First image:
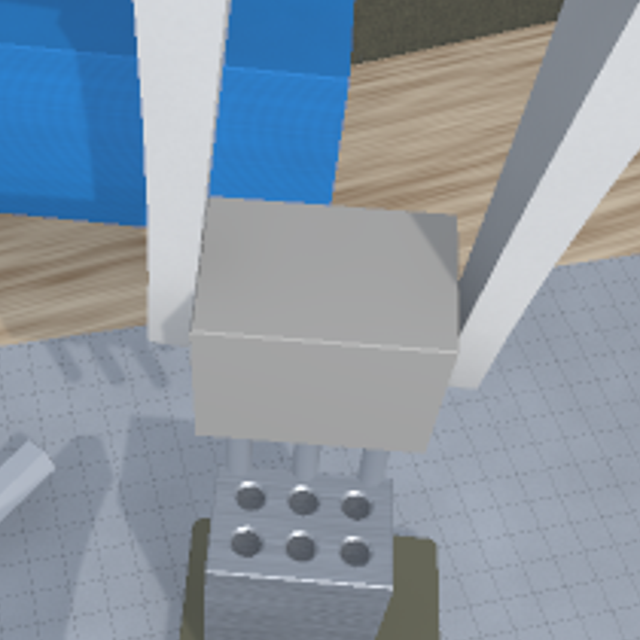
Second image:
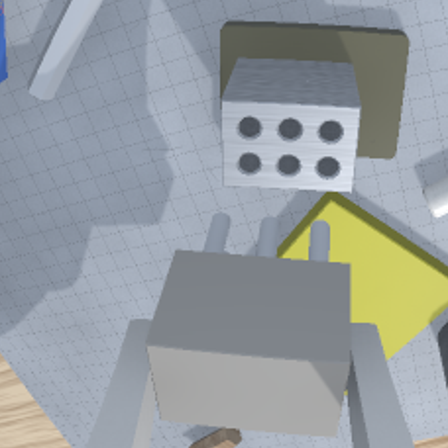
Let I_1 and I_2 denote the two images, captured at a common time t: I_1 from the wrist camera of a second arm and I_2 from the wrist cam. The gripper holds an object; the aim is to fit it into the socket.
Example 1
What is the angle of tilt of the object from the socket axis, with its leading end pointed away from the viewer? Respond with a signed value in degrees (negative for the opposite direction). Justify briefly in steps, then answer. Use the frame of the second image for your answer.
If it were straight, the object would be seen about 34° from end-on
It's seen about 40° from end-on
Its back end leans 40 - 34 = 6° away from the viewer, so its leading end points toward the viewer
Answer: -6
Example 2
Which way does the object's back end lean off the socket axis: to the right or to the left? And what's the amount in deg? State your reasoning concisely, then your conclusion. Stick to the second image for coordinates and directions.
Leading end at (270, 242)
30 mm back along its center line: (256, 332)
If it were straight, that would be at (260, 323)
The difference has a component of 3.2 px to the left
At about 4.78 px/mm, that's 3.2 / 4.78 = 0.7 mm
Its back end leans asin(0.7 / 30) = 1° that way, so its leading end points to the right
Answer: left, 1 degree
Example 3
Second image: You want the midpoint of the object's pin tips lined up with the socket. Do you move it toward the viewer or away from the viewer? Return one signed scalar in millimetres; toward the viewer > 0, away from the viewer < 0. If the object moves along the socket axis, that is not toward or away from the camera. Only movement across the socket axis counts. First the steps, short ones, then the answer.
The second image: leading end at (270, 242), socket at (289, 148)
The first image: leading end at (306, 441), socket at (302, 523)
Let g be the gap along the axis, d the offset away from the second image's camera, and s the offset to the right in the second image
s ≈ -2.4 mm
In the second image it looks 23.8 mm out along the axis: 0.42 g + 0.91 d + 0.01 s = 23.8
In the first image it looks 14.9 mm out along the axis: 0.53 g - 0.85 d + 0.04 s = 14.9
Solving: g = 40.4 mm, d = 7.5 mm
Answer: 7.5
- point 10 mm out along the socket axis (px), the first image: (307, 499)
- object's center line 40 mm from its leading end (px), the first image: (324, 301)
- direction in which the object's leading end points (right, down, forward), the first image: [-0.01, 0.42, 0.91]
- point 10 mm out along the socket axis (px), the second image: (287, 162)
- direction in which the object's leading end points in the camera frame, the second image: [0.10, -0.63, 0.77]
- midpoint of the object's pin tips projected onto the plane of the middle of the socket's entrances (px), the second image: (278, 169)
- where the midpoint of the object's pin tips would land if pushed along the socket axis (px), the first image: (288, 550)
